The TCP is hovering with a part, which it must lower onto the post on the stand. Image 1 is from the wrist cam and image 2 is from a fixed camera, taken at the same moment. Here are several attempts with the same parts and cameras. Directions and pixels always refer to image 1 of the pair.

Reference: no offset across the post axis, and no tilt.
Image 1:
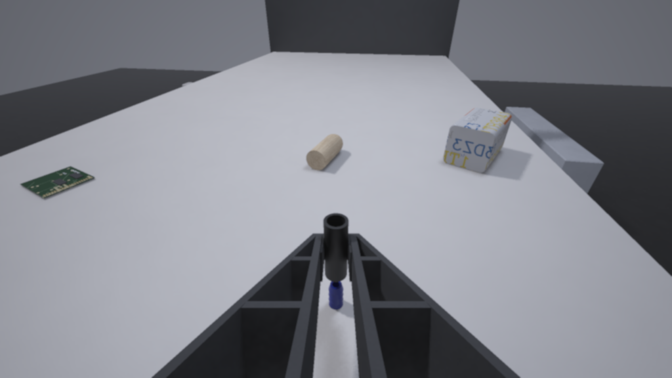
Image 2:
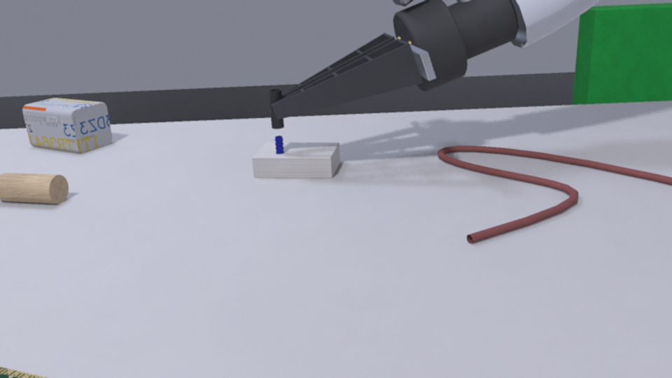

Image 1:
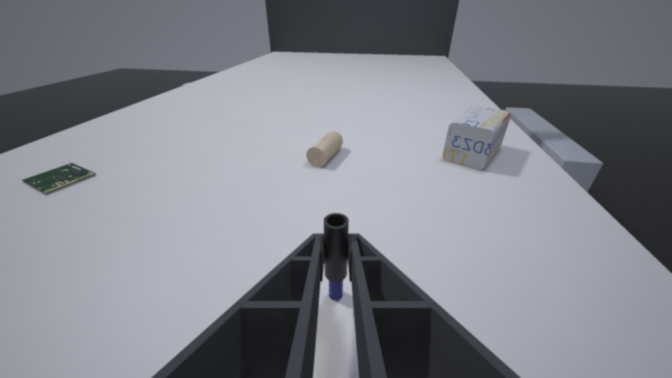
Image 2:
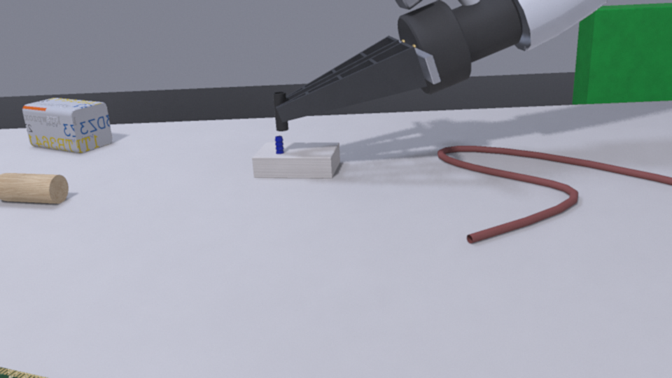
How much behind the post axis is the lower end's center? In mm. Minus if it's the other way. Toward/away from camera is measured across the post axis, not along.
-3.6
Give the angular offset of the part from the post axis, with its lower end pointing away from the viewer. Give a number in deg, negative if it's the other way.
0
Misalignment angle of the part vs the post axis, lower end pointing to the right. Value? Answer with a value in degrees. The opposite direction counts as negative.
0
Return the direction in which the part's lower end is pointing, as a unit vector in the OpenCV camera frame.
[-0.01, 0.85, 0.53]

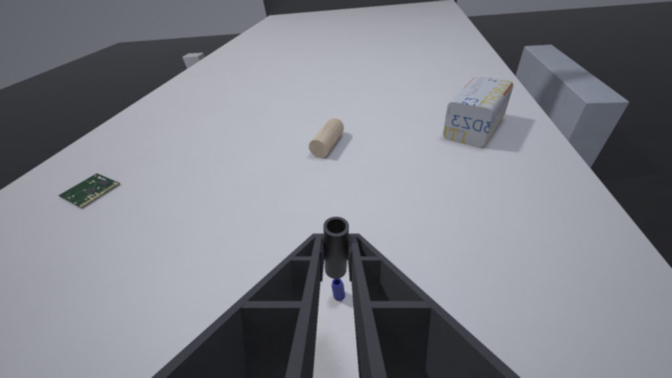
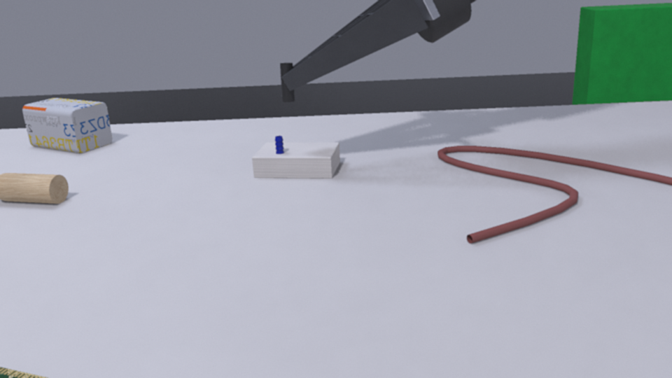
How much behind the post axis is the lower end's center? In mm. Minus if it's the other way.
-10.8
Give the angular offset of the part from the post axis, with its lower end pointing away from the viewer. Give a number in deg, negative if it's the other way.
2
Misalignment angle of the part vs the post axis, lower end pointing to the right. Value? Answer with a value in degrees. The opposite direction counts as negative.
-6
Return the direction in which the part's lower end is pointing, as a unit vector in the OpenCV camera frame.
[-0.01, 0.74, 0.67]

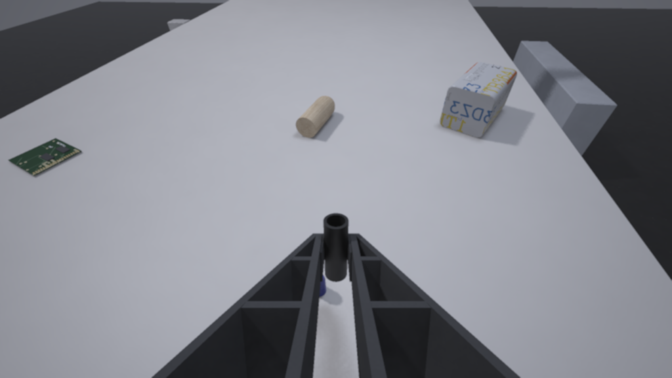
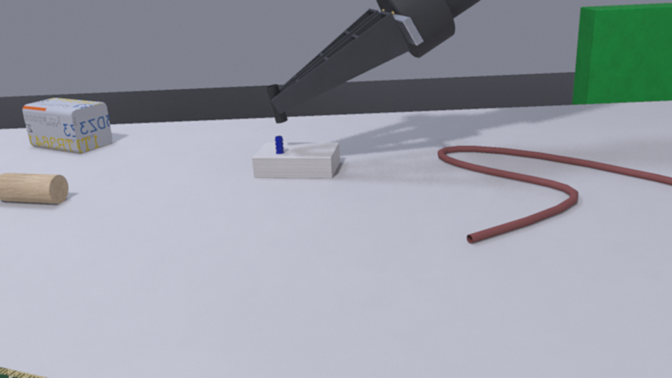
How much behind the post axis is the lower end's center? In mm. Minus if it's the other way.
-5.2
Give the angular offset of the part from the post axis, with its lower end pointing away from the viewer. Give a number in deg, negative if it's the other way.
-11
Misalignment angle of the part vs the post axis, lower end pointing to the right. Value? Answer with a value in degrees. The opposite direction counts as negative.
-2
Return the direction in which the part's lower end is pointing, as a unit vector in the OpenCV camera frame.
[0.00, 0.84, 0.54]
